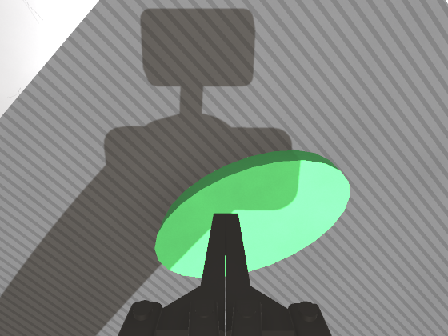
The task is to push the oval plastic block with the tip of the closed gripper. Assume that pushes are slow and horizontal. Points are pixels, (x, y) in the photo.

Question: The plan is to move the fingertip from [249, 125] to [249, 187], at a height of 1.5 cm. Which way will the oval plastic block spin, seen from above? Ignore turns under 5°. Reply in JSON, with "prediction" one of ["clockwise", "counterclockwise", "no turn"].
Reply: {"prediction": "no turn"}

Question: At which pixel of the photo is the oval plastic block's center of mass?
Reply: [248, 215]

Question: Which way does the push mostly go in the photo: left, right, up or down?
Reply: down
